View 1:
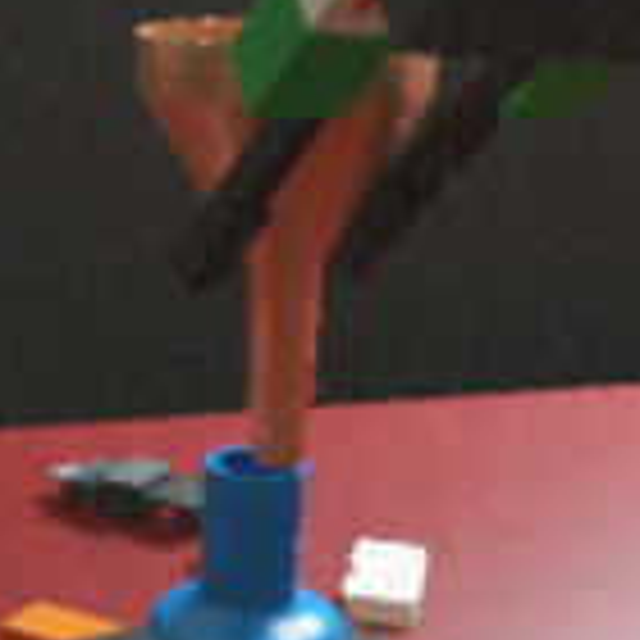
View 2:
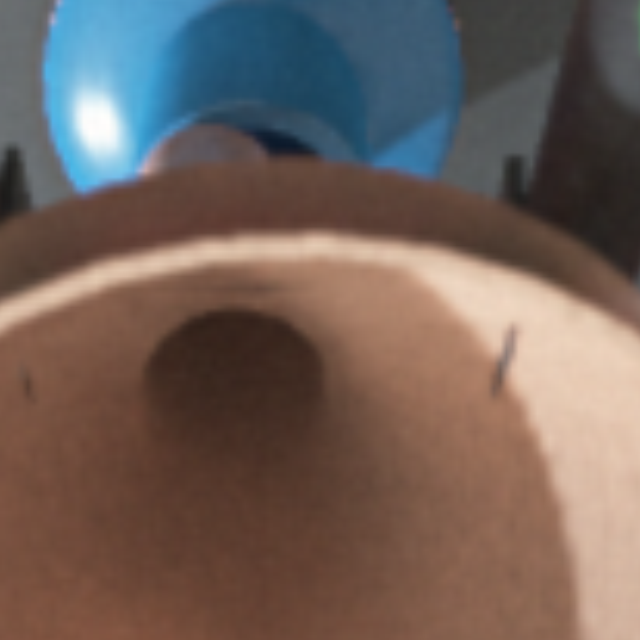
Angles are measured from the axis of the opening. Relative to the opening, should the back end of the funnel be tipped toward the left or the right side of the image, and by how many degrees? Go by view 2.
Toward the left side, 4 degrees
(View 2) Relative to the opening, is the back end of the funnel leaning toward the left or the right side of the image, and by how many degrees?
Toward the right side, 4 degrees
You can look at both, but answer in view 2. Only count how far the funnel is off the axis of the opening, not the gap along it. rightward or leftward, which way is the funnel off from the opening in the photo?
leftward
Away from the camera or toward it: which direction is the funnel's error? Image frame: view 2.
Toward the camera.
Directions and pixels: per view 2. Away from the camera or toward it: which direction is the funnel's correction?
Away from the camera.
